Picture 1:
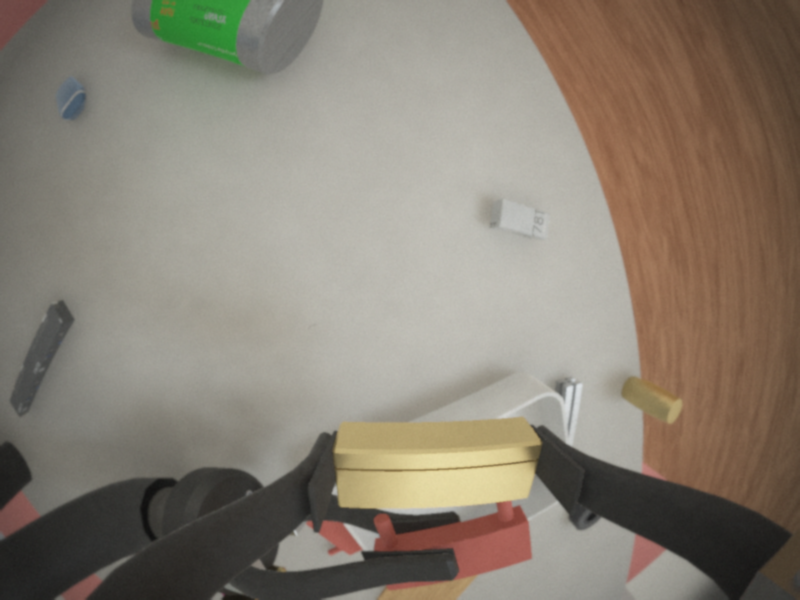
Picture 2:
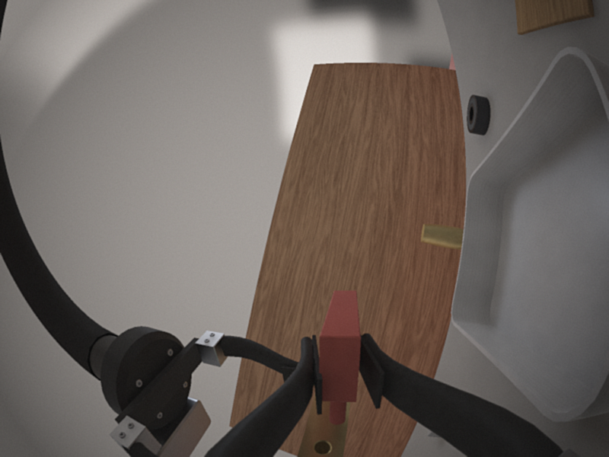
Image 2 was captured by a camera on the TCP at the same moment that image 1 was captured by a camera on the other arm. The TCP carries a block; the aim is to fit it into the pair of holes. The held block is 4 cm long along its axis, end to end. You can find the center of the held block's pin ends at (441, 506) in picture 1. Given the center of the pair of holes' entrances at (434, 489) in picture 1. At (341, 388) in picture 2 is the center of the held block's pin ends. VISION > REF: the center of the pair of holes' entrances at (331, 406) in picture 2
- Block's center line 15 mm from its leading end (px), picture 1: (448, 533)
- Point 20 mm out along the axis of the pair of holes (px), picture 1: (430, 525)
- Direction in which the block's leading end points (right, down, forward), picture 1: [-0.26, -0.97, -0.02]
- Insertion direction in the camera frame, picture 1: [0.00, -0.98, -0.17]
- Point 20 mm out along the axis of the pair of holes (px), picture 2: (338, 380)
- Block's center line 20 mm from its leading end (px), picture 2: (342, 350)
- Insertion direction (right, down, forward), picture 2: [-0.07, 0.96, 0.26]
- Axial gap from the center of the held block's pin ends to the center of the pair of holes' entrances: 11.2 mm
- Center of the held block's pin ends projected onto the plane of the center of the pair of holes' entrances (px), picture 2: (337, 401)
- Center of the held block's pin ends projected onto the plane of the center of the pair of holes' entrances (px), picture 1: (443, 484)
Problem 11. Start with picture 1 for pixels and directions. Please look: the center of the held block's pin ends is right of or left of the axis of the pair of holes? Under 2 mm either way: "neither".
Right
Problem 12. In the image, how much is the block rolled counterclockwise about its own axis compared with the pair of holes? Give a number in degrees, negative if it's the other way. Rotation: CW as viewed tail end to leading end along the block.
1
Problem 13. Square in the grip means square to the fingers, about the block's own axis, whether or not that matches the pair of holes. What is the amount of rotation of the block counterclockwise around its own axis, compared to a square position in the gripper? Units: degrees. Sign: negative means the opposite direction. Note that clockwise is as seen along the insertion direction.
-11
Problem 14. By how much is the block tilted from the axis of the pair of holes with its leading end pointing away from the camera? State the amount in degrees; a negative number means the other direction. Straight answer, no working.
6
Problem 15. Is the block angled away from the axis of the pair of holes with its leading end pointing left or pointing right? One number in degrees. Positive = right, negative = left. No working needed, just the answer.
-16
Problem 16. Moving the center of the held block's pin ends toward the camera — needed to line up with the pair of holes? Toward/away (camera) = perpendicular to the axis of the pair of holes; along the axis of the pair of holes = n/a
Yes
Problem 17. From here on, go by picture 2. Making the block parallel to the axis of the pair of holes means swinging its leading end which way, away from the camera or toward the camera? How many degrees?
14 degrees away
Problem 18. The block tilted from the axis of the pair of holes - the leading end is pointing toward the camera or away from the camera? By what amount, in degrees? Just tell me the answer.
14 degrees toward
